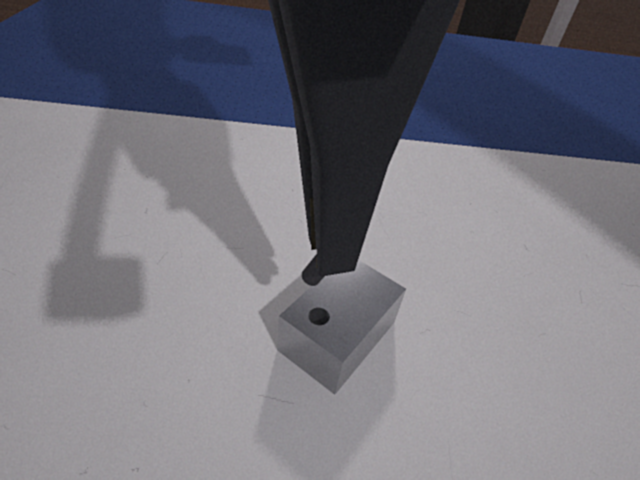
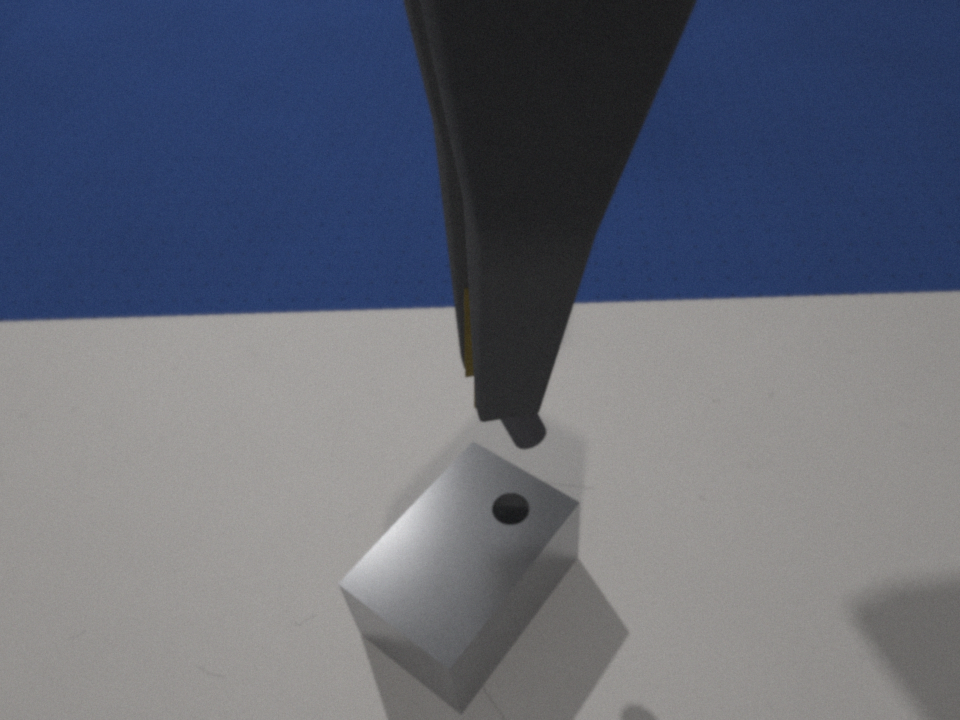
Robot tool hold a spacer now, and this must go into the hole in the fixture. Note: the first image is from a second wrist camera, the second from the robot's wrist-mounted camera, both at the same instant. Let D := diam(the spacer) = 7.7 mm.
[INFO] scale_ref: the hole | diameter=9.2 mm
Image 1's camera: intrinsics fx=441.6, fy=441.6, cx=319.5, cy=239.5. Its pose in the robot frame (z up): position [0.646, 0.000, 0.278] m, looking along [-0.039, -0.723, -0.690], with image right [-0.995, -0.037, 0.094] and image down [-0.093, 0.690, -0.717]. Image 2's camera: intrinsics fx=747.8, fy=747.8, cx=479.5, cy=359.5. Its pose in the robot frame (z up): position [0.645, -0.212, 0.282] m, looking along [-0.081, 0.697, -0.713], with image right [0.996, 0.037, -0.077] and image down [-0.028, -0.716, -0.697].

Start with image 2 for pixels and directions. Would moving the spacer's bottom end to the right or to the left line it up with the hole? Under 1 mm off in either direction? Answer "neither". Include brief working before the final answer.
Lower end at (530, 435), hole at (510, 508)
Gap along the axis ≈ 26.0 mm
Pushed straight in, it lands at (533, 502)
Its miss has a component of 22.9 px to the right
Scale that way ≈ 4.13 px/mm
Offset = 22.9 / 4.13 = 5.5 mm
Answer: Left

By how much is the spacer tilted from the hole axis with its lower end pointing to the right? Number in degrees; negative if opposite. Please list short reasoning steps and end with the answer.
Lower end at (530, 435)
10 mm back along its center line: (512, 404)
If it were straight, that would be at (528, 405)
The difference has a component of 16.5 px to the left
At about 4.78 px/mm, that's 16.5 / 4.78 = 3.5 mm
Its tail end leans asin(3.5 / 10) = 20° that way, so its lower end points to the right
Answer: +20

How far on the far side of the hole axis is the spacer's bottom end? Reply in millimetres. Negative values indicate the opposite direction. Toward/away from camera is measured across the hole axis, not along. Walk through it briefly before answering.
Image 2: lower end at (530, 435), hole at (510, 508)
Image 1: lower end at (310, 276), hole at (318, 316)
Let g be the gap along the axis, d the offset away from image 2's camera, and s the offset to the right in image 2
s ≈ 5.6 mm
In image 2 it looks 15.2 mm out along the axis: 0.55 g + 0.84 d - 0.02 s = 15.2
In image 1 it looks 13.9 mm out along the axis: 0.6 g - 0.79 d - 0.11 s = 13.9
Solving: g = 25.9 mm, d = 1.3 mm
Answer: +1.3

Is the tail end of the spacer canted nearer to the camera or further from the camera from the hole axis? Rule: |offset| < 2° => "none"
Further
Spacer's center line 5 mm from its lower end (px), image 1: (316, 270)
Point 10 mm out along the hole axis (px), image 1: (321, 301)
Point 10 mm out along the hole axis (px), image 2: (508, 484)
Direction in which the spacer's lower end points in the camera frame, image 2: [0.42, 0.72, 0.55]
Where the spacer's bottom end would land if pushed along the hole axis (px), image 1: (305, 318)

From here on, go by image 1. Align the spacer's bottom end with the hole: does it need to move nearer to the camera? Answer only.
No

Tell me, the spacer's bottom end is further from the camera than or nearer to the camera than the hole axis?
Nearer
